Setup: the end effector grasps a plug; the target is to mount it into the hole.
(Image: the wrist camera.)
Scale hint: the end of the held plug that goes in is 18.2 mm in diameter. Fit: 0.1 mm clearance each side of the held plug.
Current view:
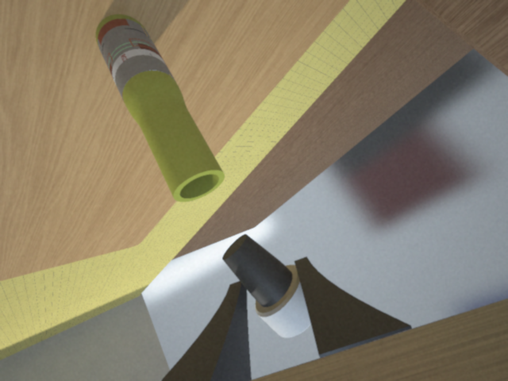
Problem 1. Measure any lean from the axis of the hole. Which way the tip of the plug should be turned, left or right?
It should be turned to the right.
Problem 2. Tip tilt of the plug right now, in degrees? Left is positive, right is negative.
+17°
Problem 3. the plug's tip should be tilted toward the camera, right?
no
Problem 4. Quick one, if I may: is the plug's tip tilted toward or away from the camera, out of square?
Toward
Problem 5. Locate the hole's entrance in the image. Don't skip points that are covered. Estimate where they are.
(200, 186)
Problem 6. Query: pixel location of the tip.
(234, 246)
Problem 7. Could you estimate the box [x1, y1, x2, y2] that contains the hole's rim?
[180, 174, 219, 198]
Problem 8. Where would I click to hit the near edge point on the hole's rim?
(195, 178)
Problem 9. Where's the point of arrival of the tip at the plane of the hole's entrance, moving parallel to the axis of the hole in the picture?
(203, 186)
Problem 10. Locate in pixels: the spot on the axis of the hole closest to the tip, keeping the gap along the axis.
(231, 247)
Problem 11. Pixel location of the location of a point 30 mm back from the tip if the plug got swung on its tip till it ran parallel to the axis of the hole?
(272, 318)
